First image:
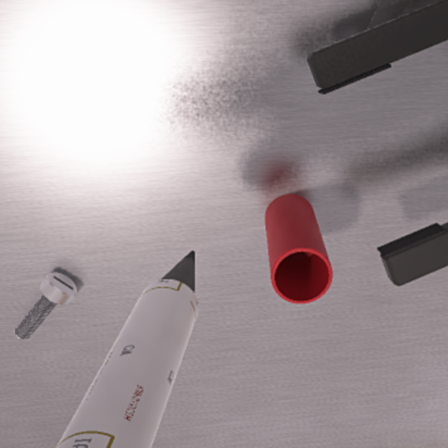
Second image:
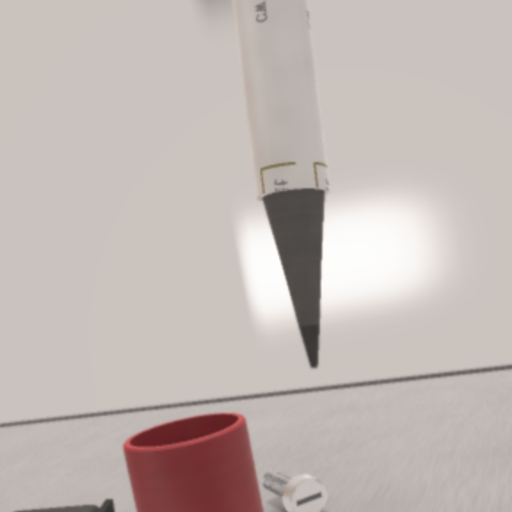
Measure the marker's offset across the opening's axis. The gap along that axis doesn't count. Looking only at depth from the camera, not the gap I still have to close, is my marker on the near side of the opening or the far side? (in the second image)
It's on the far side.
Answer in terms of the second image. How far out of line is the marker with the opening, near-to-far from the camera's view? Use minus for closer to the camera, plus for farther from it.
+29.8 mm
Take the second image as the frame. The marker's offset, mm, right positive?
29.8 mm
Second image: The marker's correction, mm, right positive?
-29.8 mm
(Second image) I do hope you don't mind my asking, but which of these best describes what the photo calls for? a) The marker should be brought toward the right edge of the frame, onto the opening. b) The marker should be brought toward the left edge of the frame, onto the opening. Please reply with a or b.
b
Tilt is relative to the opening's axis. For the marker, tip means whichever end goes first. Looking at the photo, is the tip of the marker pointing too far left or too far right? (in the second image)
It's pointing too far left.
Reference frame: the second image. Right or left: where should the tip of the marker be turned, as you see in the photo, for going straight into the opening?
right
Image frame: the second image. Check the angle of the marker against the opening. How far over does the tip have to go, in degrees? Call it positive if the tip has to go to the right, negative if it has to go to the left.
+3.8°
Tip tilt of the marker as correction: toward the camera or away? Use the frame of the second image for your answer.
As correction, the tip should be tilted 4.6° away from the camera.
